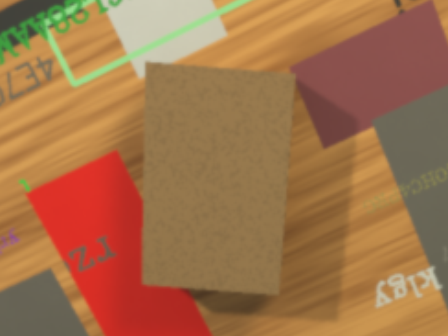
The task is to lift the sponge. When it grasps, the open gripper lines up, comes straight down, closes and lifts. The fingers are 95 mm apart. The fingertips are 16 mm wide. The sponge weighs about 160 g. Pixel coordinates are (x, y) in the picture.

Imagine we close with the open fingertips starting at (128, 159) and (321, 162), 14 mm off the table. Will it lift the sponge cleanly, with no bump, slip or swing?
Yes.
